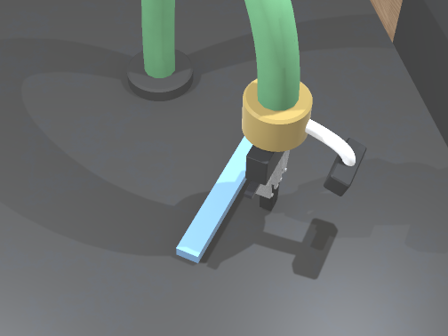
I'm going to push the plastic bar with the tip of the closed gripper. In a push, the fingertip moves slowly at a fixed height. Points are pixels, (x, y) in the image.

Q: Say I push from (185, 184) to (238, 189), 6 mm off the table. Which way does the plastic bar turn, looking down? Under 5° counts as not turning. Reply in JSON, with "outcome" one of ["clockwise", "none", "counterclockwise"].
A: {"outcome": "none"}
